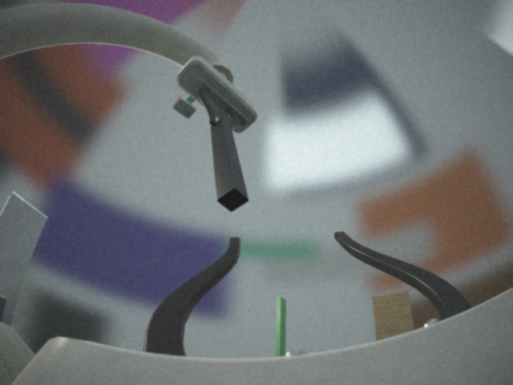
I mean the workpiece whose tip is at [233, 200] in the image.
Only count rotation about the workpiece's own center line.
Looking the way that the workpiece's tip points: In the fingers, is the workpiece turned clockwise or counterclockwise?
counterclockwise

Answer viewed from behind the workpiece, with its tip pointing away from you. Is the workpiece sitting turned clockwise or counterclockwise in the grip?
counterclockwise
